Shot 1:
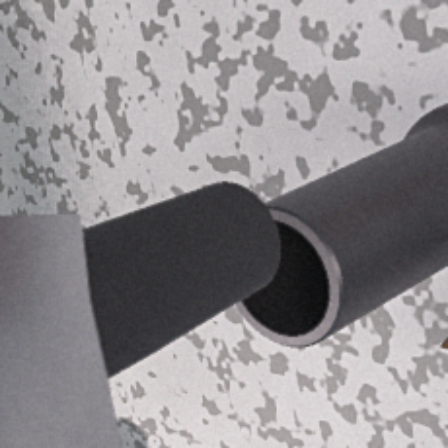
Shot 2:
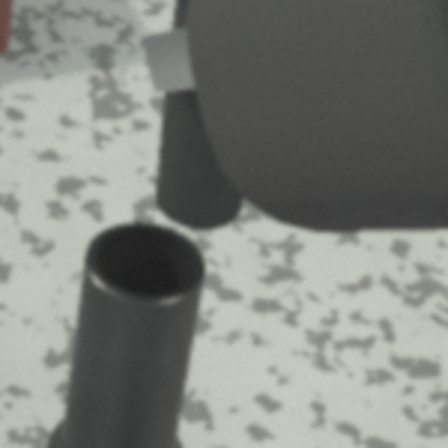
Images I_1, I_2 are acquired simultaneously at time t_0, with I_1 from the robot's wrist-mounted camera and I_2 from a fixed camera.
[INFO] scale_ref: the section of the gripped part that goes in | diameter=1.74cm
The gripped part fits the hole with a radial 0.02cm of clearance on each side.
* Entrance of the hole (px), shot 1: [278, 279]
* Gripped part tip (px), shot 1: [234, 237]
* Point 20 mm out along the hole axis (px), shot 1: [183, 328]
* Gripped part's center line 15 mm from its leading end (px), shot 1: [156, 274]
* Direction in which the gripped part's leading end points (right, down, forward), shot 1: [0.75, -0.37, 0.55]
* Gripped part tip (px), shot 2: [198, 201]
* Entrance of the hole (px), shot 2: [145, 260]
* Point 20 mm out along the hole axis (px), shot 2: [158, 174]
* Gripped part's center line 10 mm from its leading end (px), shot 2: [205, 157]
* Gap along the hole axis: 10.0 mm
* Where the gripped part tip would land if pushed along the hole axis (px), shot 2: [191, 243]
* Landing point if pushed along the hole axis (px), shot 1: [281, 215]

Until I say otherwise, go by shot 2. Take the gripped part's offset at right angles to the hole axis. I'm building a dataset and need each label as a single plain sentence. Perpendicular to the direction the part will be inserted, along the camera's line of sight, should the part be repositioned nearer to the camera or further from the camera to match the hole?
It should be repositioned nearer to the camera.

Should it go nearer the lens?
Yes
